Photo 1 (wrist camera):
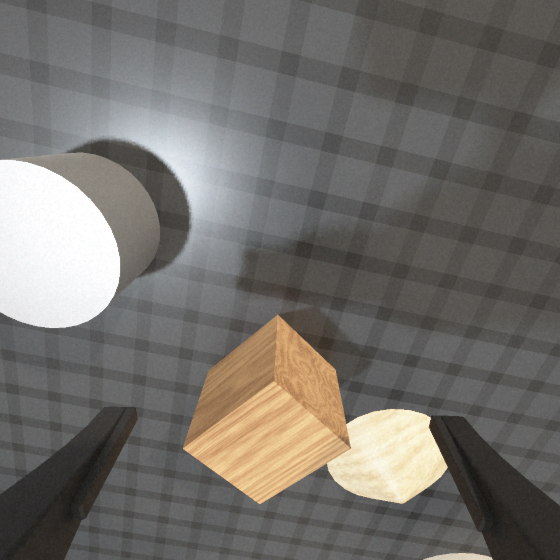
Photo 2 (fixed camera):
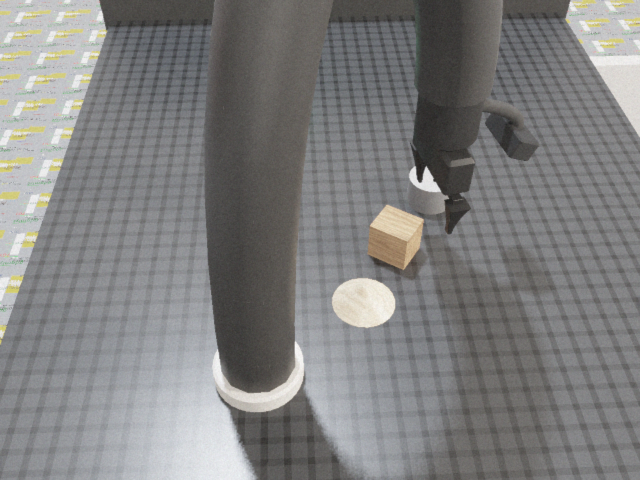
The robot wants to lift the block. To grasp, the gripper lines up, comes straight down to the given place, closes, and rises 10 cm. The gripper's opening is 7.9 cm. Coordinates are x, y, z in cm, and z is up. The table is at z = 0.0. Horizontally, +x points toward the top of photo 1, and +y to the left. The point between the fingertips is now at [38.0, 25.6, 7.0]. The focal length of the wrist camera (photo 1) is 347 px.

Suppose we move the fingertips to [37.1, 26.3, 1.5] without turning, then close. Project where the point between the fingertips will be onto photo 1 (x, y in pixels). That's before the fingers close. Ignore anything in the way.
[266, 335]

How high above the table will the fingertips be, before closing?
1.5 cm

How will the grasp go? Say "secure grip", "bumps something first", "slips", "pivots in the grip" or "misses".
slips

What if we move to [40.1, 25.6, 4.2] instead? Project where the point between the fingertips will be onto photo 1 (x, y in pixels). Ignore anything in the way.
[284, 302]

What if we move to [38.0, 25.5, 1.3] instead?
[286, 315]

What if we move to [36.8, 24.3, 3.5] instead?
[317, 373]

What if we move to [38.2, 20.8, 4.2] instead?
[424, 353]

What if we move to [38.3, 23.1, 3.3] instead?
[351, 335]

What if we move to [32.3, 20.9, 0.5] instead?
[377, 408]
